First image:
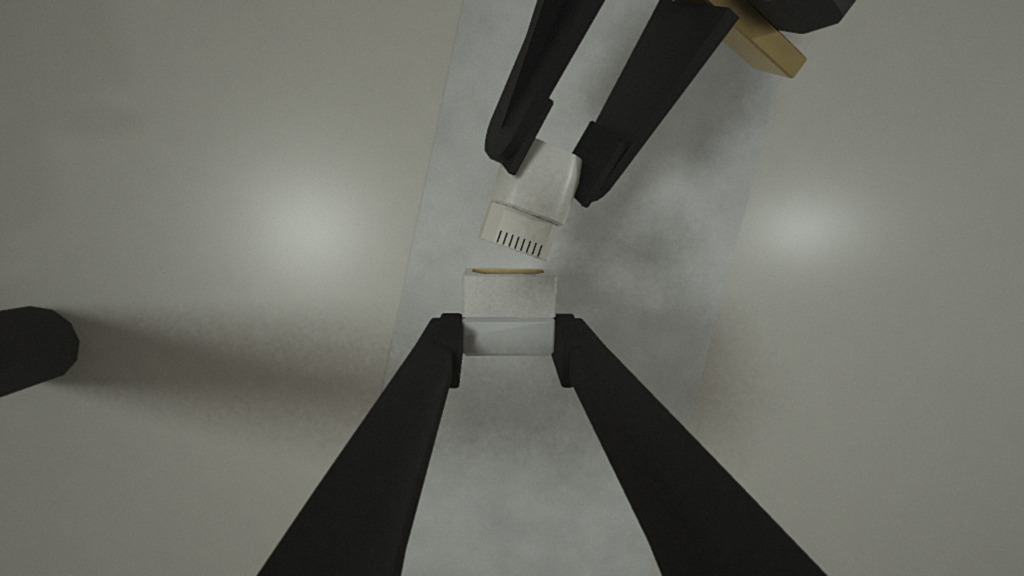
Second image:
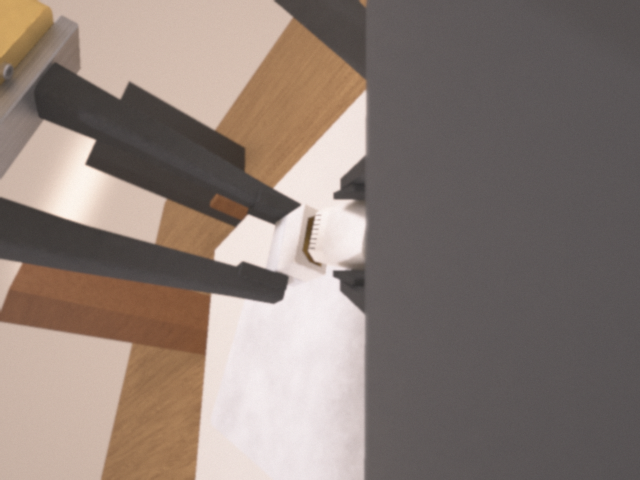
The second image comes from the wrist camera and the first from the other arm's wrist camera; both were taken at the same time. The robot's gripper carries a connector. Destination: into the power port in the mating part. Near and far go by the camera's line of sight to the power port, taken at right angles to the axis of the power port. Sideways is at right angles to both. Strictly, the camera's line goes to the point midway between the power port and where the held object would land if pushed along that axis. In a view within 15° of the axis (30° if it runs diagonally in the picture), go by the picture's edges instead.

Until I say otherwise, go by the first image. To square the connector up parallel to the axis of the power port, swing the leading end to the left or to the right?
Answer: Right
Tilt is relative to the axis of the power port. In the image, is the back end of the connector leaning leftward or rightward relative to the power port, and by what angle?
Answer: Rightward, 18.1°
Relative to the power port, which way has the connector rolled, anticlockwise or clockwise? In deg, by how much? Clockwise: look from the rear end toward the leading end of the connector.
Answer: Anticlockwise, 9.2°
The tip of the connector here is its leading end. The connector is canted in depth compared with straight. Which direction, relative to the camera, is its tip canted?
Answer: Toward the camera
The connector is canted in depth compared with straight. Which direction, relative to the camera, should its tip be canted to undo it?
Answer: Away from the camera
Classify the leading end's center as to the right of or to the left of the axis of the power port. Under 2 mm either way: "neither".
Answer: neither
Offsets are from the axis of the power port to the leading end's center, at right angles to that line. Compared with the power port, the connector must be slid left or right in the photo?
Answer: Left
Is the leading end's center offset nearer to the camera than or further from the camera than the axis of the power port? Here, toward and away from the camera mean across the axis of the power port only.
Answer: Nearer
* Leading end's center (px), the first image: (513, 249)
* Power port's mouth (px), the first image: (508, 271)
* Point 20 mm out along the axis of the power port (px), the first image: (509, 203)
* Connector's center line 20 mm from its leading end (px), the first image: (536, 184)
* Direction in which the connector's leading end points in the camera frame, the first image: [-0.33, 0.94, 0.09]
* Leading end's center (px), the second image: (321, 234)
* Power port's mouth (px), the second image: (315, 238)
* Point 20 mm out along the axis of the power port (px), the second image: (348, 221)
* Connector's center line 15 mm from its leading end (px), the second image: (347, 234)
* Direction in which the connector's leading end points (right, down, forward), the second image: [-0.58, -0.01, 0.81]
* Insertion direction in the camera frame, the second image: [-0.61, 0.30, 0.74]
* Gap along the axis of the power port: 6.6 mm
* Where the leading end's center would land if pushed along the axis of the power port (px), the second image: (311, 240)
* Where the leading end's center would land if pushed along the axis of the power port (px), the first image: (512, 272)
